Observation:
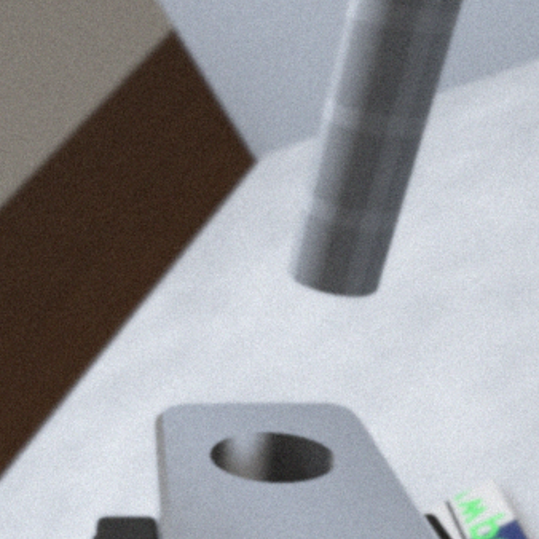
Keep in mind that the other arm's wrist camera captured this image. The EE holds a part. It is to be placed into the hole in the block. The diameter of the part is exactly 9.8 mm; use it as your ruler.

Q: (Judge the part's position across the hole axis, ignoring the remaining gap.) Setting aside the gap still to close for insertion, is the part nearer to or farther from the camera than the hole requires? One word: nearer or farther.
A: nearer
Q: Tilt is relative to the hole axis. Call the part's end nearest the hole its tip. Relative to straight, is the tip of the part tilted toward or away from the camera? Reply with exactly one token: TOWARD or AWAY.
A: AWAY
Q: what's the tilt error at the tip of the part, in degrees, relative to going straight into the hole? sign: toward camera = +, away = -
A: -7°
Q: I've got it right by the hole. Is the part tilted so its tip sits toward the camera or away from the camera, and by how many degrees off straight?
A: Tip away from the camera, 7°
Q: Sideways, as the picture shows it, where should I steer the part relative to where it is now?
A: Further left
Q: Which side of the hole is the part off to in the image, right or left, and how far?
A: Right, 5.2 mm
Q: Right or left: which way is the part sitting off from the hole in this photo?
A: right
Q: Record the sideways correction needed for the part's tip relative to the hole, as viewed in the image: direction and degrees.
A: Right, 9°
